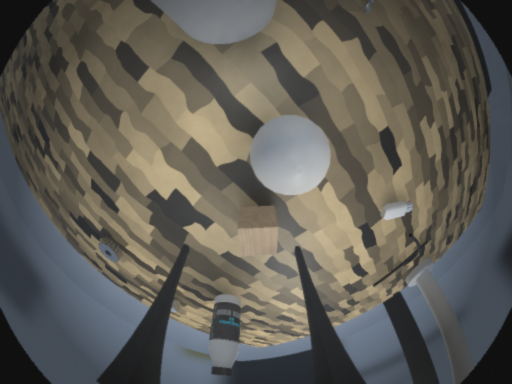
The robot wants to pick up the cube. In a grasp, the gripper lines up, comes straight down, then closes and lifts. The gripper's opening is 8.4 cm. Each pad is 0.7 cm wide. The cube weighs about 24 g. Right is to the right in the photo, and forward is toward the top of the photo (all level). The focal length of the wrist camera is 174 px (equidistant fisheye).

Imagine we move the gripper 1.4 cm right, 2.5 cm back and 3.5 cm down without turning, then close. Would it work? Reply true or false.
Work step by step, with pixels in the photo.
Open fingertips: (216, 241) and (298, 240)
Their height above the table: 1.9 cm
Way in: clear.
The fingers overlap it by 1.5 cm from their tips.
Width at the pads: 3.4 cm
Once gripped, the pads press on it head-on.
Weight: about 24 g
Center of mass: (258, 230), 1.5 cm horizontally from the middle of where it's gripped
The pads can hold that.
Answer: true
